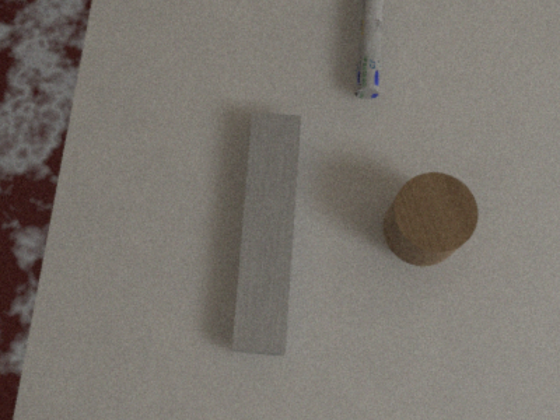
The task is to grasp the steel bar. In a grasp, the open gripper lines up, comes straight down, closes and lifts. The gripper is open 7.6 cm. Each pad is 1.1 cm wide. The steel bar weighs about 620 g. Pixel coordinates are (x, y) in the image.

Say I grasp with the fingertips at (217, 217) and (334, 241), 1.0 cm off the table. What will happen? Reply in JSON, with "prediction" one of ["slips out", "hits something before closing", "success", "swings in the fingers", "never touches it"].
{"prediction": "success"}
